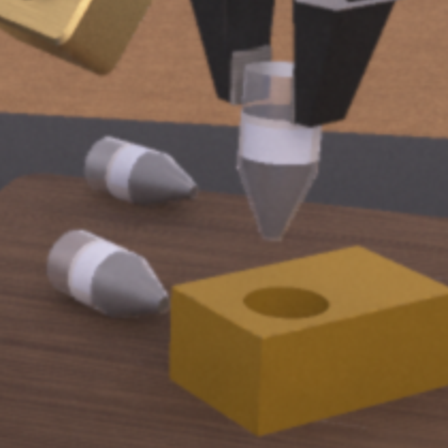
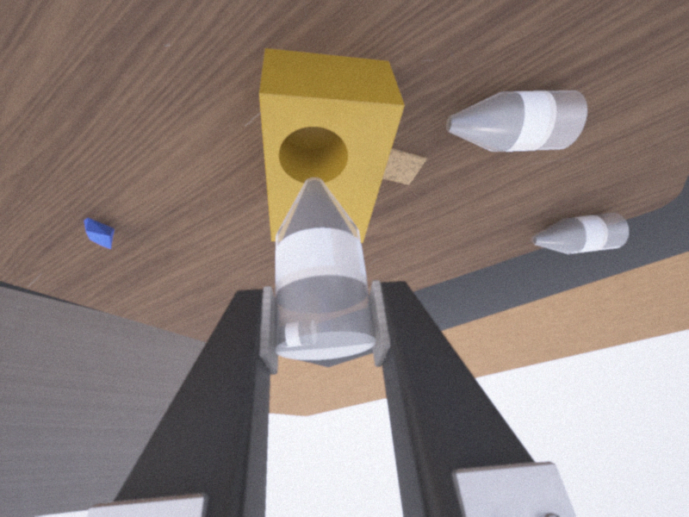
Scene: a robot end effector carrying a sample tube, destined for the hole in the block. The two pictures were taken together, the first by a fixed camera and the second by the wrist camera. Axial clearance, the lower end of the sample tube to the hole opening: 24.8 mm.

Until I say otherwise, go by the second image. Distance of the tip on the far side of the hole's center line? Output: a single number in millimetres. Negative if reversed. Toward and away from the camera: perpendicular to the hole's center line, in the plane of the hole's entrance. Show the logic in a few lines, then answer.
The second image: tip at [314, 184], hole at [313, 158]
The first image: tip at [271, 238], hole at [286, 302]
Let g be the gap along the axis, d the offset away from the second image's camera, and s the offset to the right in the second image
s ≈ -0.3 mm
In the second image it looks 8.6 mm out along the axis: 0.61 g + 0.79 d = 8.6
In the first image it looks 20.7 mm out along the axis: 0.93 g + 0.26 d + 0.27 s = 20.7
Solving: g = 24.6 mm, d = -8.1 mm
=> -8.1

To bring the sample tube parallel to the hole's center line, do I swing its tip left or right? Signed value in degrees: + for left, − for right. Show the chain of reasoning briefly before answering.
Tip at [314, 184]
50 mm back along its center line: [324, 323]
If it were straight, that would be at [320, 318]
The difference has a component of 4.3 px right
At about 3.85 px/mm, that's 4.3 / 3.85 = 1.1 mm
Its rear end leans asin(1.1 / 50) = 1° that way, so its tip points left
=> -1

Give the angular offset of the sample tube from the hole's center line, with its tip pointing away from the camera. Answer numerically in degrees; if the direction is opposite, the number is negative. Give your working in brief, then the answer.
If it were straight, the sample tube would be seen about 42° from end-on
It's seen about 46° from end-on
Its rear end leans 46 - 42 = 4° away from the camera, so its tip points towards the camera
=> -4

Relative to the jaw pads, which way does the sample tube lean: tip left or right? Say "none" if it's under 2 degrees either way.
none
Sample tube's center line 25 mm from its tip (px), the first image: [277, 164]
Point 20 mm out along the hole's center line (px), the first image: [288, 246]
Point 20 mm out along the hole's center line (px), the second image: [315, 192]
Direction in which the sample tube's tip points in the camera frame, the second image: [-0.10, -0.86, 0.50]
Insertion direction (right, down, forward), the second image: [-0.08, -0.82, 0.57]
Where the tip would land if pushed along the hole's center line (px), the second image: [312, 140]
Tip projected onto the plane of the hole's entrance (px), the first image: [268, 308]

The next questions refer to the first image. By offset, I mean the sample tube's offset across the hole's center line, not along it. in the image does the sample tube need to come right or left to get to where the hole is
right

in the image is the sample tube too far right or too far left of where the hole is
too far left
